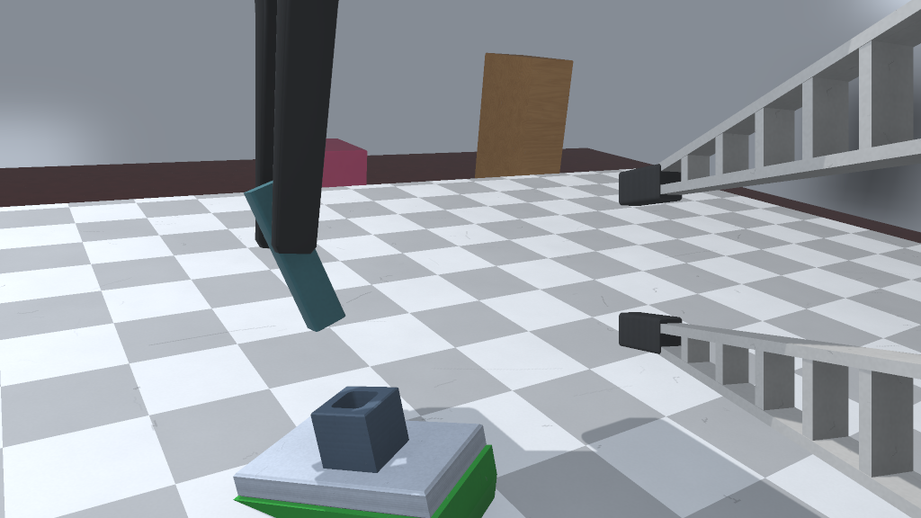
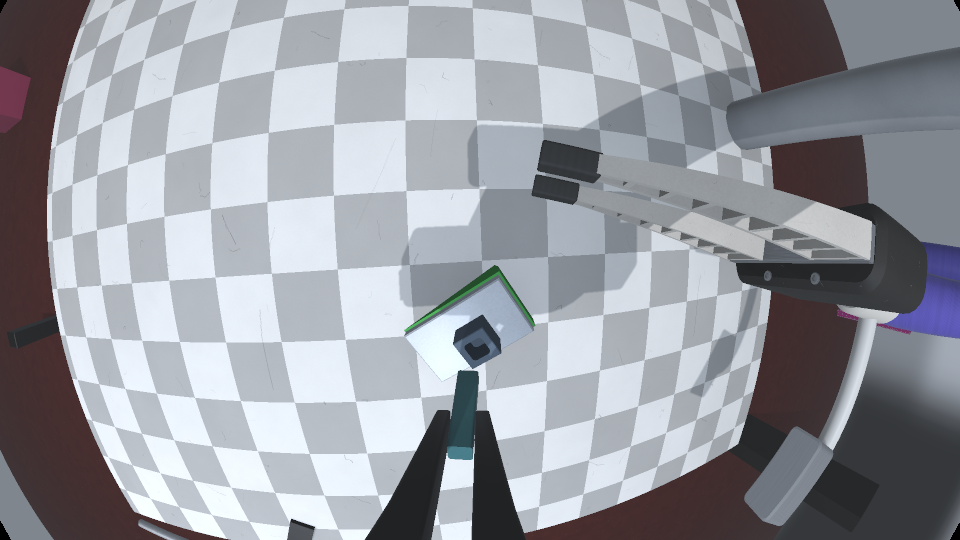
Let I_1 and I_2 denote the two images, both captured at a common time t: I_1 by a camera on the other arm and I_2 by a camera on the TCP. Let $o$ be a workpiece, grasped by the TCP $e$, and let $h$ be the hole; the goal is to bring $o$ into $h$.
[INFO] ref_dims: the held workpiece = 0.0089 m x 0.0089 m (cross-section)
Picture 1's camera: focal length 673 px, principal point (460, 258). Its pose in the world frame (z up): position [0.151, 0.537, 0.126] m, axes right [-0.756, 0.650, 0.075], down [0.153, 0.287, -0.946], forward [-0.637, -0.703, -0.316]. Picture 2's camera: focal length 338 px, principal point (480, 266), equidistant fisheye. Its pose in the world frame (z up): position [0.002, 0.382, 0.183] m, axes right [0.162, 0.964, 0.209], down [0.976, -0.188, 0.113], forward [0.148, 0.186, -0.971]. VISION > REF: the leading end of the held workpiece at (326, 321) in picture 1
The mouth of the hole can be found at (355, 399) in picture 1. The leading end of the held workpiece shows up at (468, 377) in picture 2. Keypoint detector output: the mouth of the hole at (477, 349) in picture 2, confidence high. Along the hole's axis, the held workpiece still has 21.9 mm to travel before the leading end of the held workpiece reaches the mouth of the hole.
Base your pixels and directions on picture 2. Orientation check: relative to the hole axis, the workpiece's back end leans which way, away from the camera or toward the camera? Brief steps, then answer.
If it were straight, the workpiece would be seen about 34° from end-on
It's seen about 46° from end-on
Its back end leans 46 - 34 = 12° away from the camera, so its tip points toward the camera
So: Away
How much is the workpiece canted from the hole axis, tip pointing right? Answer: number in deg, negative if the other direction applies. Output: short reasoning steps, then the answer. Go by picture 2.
Tip at (468, 377)
30 mm back along its center line: (462, 434)
If it were straight, that would be at (464, 423)
The difference has a component of 2.0 px left
At about 2.79 px/mm, that's 2.0 / 2.79 = 0.7 mm
Its back end leans asin(0.7 / 30) = 1° that way, so its tip points right
So: 1
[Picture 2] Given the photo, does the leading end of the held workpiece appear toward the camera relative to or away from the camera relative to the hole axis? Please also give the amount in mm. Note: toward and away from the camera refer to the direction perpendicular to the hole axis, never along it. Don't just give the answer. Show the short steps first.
Picture 2: tip at (468, 377), hole at (477, 349)
Picture 1: tip at (326, 321), hole at (355, 399)
Let g be the gap along the axis, d the offset away from picture 2's camera, and s the offset to the right in picture 2
s ≈ -3.1 mm
In picture 2 it looks 12.6 mm out along the axis: 0.49 g + 0.87 d + 0.02 s = 12.6
In picture 1 it looks 21.3 mm out along the axis: 0.93 g - 0.09 d - 0.36 s = 21.3
Solving: g = 21.9 mm, d = 2.2 mm
So: Away, 2.2 mm
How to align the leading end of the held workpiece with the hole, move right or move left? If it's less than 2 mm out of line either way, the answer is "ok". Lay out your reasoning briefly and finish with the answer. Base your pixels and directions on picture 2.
Tip at (468, 377), hole at (477, 349)
Gap along the axis ≈ 21.9 mm
Pushed straight in, it lands at (470, 352)
Its miss has a component of 6.4 px left
Scale that way ≈ 2.06 px/mm
Offset = 6.4 / 2.06 = 3.1 mm
So: Right
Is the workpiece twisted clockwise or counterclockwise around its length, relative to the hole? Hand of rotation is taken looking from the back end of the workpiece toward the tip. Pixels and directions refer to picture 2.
Clockwise
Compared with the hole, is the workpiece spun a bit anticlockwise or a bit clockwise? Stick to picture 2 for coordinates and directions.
clockwise
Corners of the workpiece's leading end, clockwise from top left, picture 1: (306, 327), (335, 311), (347, 315), (317, 332)
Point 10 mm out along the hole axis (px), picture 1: (347, 364)
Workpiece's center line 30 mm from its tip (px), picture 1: (277, 217)
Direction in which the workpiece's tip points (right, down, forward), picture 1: [0.35, 0.90, 0.27]
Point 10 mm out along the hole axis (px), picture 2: (476, 360)
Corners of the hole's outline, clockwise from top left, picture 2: (462, 346), (480, 336), (491, 352), (474, 361)
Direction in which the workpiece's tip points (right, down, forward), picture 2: [0.05, -0.45, 0.89]
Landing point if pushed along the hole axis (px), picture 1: (343, 398)
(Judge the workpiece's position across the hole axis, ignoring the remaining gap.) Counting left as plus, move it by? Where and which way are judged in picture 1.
-2.8 mm
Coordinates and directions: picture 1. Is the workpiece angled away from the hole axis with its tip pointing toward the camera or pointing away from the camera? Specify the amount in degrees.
Away, 1°
